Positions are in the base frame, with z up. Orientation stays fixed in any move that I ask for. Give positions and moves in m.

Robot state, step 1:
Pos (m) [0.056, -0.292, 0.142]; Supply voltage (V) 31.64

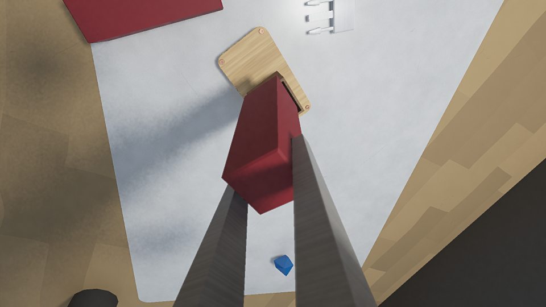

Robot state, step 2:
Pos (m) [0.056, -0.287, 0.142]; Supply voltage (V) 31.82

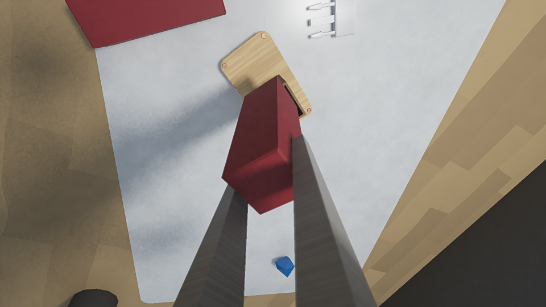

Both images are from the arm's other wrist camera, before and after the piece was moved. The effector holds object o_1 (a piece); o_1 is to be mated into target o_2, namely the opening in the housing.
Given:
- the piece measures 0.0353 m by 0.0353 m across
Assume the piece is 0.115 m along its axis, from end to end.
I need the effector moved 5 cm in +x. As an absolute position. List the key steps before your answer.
Now at [0.056, -0.287, 0.142]
Move by [0.050, 0.000, 0.000]
x: 0.056 + 0.050 = 0.106
y: -0.287 + 0.000 = -0.287
z: 0.142 + 0.000 = 0.142
Answer: [0.106, -0.287, 0.142]
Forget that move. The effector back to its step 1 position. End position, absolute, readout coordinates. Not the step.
[0.056, -0.292, 0.142]
